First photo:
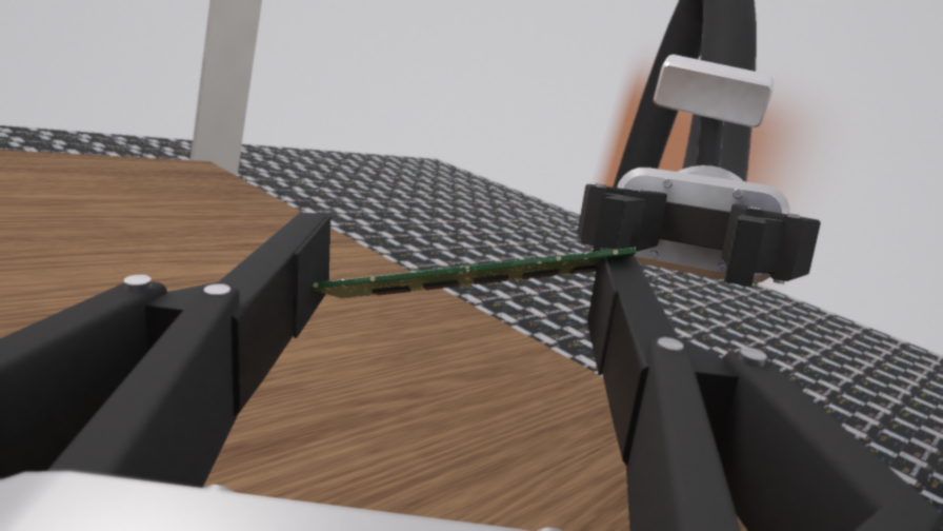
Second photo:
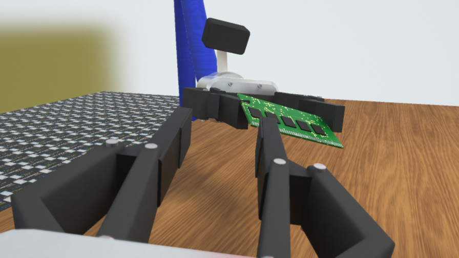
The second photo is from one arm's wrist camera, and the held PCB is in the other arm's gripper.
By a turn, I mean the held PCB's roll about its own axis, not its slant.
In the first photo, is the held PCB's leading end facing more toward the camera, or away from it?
Away

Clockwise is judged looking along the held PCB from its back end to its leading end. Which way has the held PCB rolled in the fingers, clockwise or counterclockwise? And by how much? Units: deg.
13 degrees counterclockwise

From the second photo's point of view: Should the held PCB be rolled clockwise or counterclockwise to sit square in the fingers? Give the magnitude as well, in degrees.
13 degrees counterclockwise

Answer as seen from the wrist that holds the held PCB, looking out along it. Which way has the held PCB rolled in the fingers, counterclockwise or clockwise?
Counterclockwise
